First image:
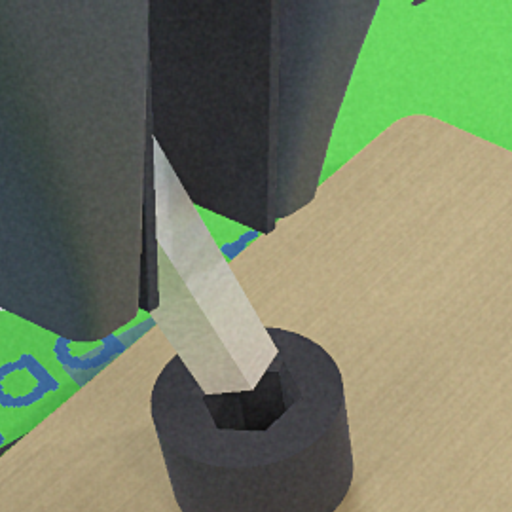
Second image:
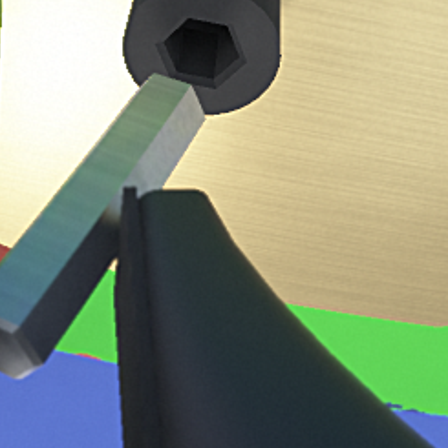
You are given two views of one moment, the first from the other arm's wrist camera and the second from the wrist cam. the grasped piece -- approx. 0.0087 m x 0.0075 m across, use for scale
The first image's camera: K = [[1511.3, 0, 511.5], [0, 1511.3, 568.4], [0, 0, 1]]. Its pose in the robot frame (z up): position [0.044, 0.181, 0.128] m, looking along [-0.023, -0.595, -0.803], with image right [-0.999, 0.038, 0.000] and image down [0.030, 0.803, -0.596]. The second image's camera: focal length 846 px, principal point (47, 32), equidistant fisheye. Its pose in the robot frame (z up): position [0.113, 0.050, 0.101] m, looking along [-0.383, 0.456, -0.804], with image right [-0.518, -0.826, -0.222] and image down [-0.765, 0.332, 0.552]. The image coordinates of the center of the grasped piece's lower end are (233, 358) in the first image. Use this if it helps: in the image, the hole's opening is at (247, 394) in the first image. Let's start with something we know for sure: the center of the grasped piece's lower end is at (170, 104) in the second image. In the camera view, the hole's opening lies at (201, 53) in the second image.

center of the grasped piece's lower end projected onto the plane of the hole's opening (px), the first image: (245, 417)
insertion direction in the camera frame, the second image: [0.22, -0.55, 0.80]
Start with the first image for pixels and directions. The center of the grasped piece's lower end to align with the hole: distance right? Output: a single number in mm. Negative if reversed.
0.6
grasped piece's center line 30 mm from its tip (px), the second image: (33, 294)
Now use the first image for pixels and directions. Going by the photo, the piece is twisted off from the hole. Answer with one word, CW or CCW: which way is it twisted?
CCW
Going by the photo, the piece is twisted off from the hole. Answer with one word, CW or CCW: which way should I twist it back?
CW
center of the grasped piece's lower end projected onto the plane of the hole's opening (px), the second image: (178, 61)
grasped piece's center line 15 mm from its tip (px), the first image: (173, 264)
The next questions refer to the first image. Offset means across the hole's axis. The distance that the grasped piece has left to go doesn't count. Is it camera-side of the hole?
Yes.
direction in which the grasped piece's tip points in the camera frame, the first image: [0.16, 0.39, 0.91]
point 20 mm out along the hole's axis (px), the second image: (184, 172)
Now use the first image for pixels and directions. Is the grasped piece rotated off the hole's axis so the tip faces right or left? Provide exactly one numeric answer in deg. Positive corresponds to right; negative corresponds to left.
12
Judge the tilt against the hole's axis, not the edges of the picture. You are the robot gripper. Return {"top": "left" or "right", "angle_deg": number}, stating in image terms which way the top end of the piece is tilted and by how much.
{"top": "left", "angle_deg": 12}
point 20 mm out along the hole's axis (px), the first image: (214, 232)
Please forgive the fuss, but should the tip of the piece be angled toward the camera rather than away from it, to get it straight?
Yes
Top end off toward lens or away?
toward
